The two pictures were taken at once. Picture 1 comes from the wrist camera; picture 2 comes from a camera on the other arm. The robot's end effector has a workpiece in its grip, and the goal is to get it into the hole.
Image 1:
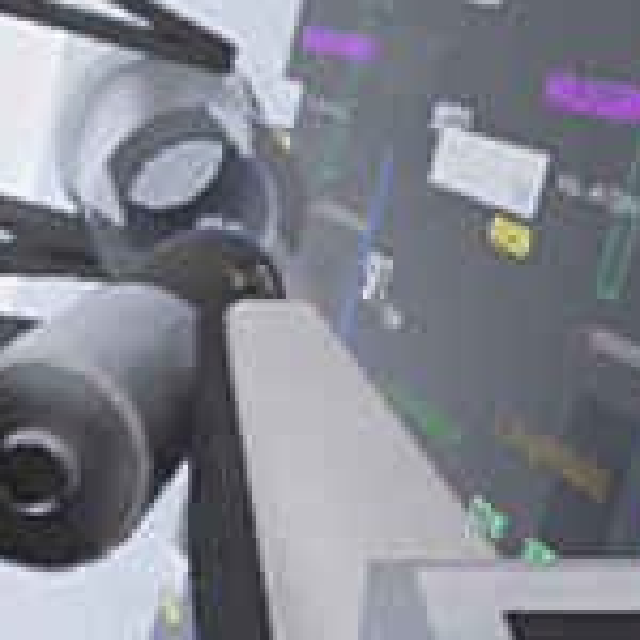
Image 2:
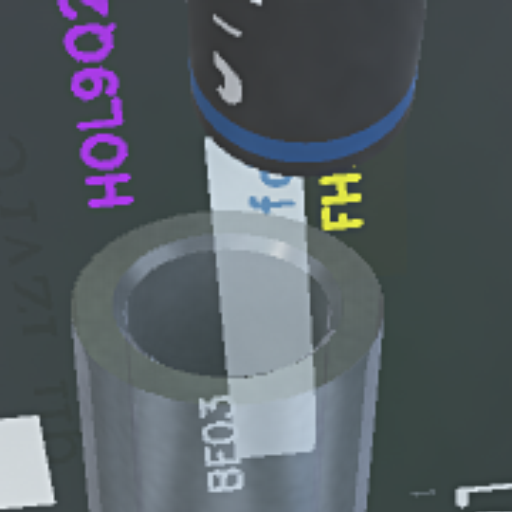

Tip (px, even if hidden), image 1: (211, 301)
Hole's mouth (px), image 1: (199, 214)
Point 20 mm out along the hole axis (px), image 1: (236, 282)
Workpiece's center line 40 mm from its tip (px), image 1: (61, 444)
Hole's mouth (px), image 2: (227, 302)
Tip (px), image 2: (301, 92)
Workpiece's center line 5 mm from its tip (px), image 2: (305, 12)
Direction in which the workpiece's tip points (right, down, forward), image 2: [0.01, 0.36, 0.93]
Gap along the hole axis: 12 mm
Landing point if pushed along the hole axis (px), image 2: (294, 296)
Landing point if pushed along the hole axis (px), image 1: (192, 260)

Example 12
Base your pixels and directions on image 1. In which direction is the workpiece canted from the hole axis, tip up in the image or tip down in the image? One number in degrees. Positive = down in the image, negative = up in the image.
5

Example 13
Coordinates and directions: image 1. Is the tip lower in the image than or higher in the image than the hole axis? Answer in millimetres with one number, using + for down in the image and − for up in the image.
4

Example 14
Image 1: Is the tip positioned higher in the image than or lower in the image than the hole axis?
Lower

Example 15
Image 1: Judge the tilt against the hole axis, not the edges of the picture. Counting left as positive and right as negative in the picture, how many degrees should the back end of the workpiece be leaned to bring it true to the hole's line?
-18°

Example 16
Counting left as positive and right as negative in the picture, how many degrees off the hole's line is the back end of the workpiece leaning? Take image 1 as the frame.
18°

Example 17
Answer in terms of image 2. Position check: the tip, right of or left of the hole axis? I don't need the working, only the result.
Right

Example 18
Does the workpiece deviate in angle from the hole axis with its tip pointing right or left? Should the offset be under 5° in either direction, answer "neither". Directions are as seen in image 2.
neither
